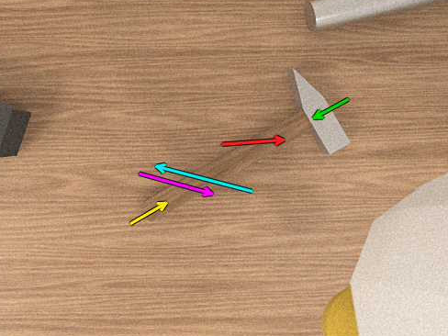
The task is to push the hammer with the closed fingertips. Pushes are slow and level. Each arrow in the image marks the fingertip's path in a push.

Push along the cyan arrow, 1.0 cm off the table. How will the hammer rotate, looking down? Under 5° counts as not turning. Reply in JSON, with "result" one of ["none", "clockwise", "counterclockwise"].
{"result": "clockwise"}
